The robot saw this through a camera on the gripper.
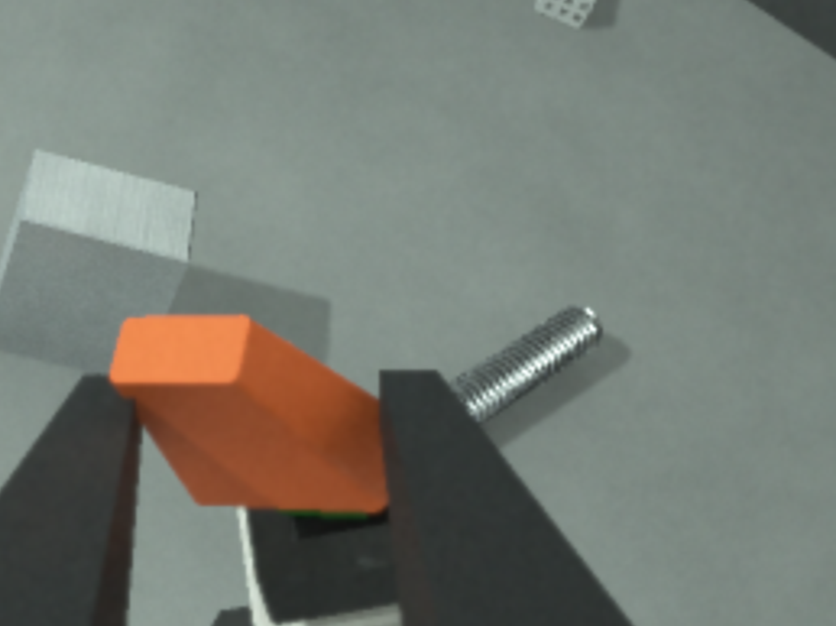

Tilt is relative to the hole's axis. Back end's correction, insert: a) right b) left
a
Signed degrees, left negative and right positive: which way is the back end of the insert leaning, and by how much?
-18°
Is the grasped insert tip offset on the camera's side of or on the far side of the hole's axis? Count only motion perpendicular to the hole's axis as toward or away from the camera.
Camera's side
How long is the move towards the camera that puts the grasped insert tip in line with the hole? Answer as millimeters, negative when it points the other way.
-2
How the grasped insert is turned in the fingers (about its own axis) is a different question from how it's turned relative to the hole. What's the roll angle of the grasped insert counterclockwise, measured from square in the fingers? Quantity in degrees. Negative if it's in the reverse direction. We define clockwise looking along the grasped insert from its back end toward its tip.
-14
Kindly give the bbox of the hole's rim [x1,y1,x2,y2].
[282, 462, 397, 541]
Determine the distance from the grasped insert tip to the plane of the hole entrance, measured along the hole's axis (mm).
5
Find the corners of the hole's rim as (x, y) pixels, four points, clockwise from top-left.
[282, 481], [386, 462], [397, 521], [292, 541]
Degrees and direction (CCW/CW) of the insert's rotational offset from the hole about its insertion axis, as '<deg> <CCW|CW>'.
21 CW
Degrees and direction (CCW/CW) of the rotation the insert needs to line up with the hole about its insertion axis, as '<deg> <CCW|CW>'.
21 CCW
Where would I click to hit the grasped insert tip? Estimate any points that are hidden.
[334, 494]
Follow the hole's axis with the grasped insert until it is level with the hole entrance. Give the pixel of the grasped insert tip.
[340, 518]
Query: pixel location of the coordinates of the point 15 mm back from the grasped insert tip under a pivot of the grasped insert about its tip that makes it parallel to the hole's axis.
[315, 411]
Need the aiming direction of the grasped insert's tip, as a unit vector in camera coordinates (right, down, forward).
[0.42, 0.41, 0.81]
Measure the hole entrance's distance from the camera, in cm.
17.1 cm
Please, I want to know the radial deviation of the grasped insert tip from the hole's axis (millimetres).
2
